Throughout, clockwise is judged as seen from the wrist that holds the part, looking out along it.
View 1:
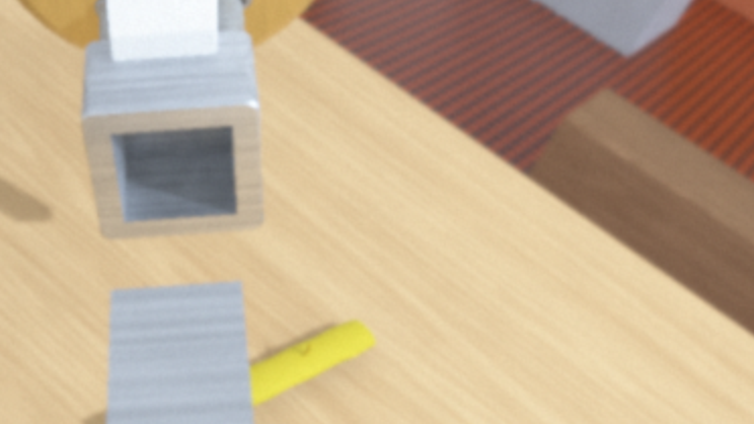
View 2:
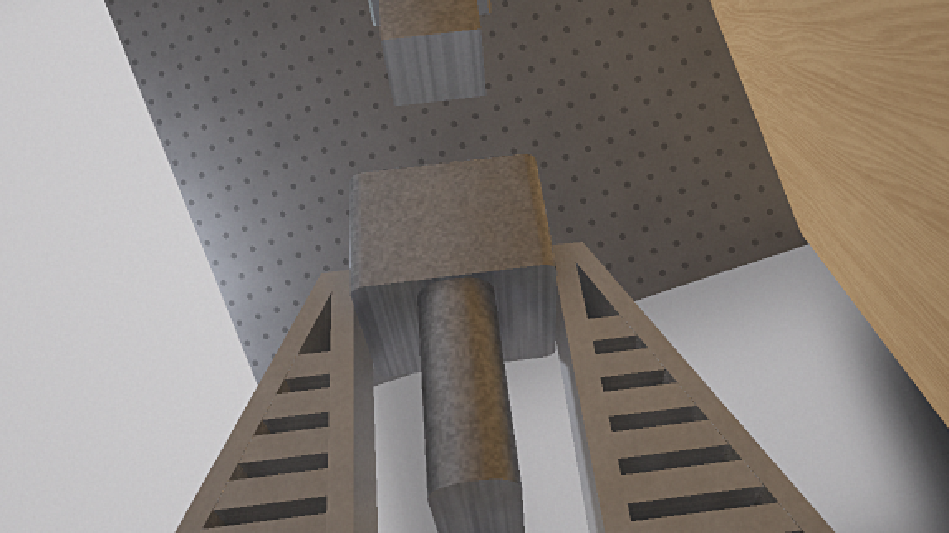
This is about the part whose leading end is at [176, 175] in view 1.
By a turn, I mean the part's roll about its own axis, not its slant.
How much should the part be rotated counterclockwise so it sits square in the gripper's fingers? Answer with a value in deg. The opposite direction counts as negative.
0
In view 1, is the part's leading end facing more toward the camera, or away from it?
Toward
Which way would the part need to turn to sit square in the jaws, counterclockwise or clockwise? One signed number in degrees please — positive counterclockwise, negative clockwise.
0
